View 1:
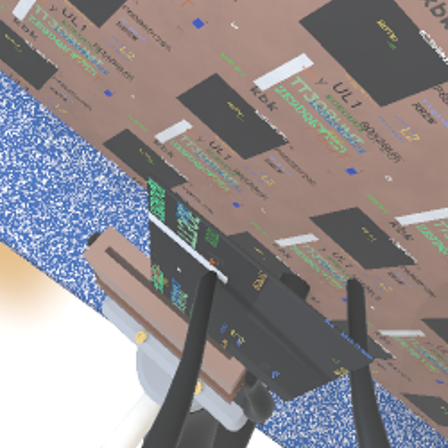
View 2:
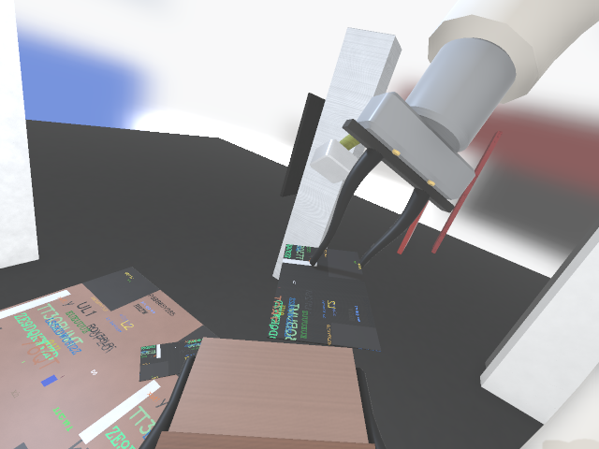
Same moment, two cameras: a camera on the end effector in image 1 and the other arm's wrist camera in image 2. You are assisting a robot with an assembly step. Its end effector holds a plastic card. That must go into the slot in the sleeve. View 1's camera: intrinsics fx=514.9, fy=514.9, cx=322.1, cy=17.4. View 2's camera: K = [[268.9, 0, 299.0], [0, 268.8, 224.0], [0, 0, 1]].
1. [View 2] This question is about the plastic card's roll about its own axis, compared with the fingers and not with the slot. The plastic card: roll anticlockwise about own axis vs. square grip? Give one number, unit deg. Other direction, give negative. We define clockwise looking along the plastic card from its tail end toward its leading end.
-32

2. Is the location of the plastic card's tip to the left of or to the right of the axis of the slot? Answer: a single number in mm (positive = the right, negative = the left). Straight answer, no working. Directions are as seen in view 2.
21.0

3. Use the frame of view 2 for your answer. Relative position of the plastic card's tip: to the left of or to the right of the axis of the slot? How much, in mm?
right, 21.0 mm

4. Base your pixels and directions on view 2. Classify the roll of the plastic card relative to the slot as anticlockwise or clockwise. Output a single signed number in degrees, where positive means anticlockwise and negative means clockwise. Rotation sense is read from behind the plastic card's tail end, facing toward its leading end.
0

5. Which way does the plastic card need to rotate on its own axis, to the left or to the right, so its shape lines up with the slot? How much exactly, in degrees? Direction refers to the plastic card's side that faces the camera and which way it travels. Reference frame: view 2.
0°

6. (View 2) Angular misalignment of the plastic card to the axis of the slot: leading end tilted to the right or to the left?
left

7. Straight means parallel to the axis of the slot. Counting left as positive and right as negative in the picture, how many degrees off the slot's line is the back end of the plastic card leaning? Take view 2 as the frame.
-3°

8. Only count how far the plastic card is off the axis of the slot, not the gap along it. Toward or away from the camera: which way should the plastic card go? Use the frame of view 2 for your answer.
Toward the camera

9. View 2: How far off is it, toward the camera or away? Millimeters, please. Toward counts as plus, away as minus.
-2.3 mm

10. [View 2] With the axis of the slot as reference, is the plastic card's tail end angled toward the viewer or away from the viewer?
away
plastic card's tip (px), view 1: (216, 340)
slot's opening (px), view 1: (166, 300)
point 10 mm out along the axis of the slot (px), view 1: (164, 293)
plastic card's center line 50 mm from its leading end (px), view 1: (234, 304)
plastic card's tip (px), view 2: (323, 344)
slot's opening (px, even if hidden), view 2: (277, 351)
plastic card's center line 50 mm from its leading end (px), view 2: (322, 278)
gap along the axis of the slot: 5.4 mm
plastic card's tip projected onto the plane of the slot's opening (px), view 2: (324, 355)
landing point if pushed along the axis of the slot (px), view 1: (217, 342)
